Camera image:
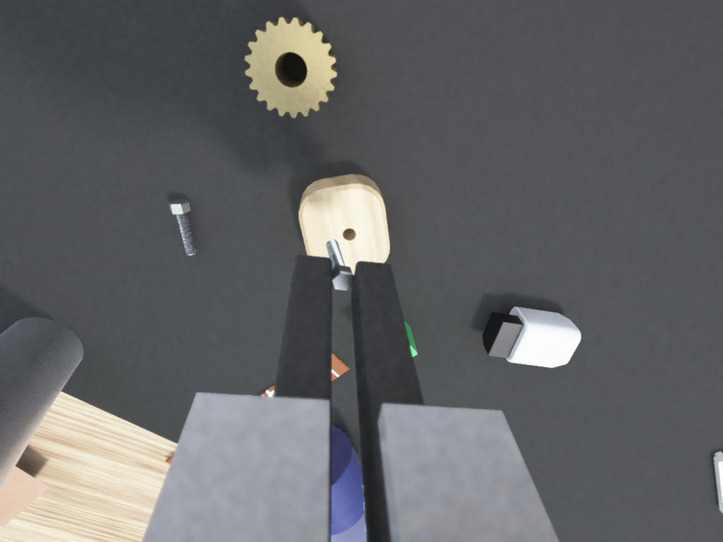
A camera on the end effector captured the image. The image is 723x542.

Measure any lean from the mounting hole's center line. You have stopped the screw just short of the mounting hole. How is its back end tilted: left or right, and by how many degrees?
Right, 8°

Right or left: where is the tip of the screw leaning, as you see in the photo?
left

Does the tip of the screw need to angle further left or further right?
Further right

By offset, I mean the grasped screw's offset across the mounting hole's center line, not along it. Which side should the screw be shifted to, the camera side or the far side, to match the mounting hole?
The far side, 5.4 mm.

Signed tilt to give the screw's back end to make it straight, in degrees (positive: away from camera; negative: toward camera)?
-6°

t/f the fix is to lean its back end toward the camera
true

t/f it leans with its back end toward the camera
false

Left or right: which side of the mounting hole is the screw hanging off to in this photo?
left
